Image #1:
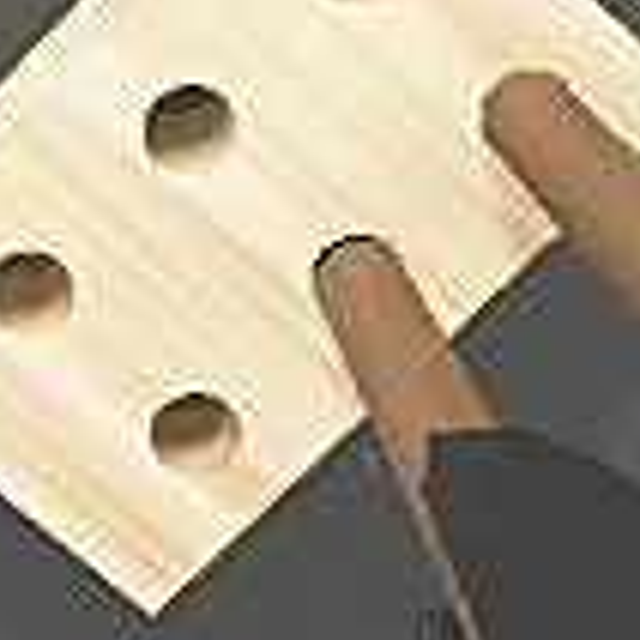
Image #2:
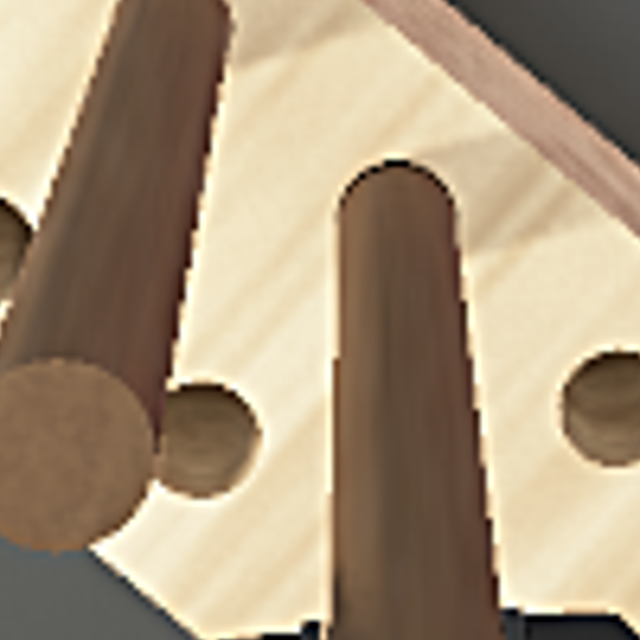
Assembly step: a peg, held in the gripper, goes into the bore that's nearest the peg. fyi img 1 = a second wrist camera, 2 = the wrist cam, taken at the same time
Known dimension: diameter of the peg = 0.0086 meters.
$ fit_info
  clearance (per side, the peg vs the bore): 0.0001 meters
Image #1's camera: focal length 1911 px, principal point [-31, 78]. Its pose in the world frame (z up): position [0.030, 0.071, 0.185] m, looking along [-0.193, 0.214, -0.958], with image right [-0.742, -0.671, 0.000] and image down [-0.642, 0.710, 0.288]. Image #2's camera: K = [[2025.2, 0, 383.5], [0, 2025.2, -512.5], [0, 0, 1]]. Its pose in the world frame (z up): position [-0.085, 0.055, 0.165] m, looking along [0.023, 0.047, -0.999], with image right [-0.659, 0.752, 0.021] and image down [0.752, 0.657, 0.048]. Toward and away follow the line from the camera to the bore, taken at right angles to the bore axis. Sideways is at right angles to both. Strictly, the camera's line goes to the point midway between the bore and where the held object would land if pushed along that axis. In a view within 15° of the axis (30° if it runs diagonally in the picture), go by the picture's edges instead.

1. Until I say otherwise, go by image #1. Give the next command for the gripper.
It's lined up and straight, so slide it straight in.
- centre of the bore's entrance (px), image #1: [357, 278]
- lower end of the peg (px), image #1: [361, 284]
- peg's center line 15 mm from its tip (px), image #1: [395, 351]
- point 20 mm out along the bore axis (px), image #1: [403, 372]
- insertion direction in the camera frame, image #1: [0.00, -0.29, 0.96]
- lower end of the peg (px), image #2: [396, 225]
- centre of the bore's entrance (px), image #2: [396, 219]
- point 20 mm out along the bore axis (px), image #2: [405, 349]
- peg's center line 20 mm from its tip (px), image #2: [403, 357]
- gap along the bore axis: 0.1 cm
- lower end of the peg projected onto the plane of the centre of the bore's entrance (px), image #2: [396, 218]
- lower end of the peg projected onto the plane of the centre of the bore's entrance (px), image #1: [358, 278]
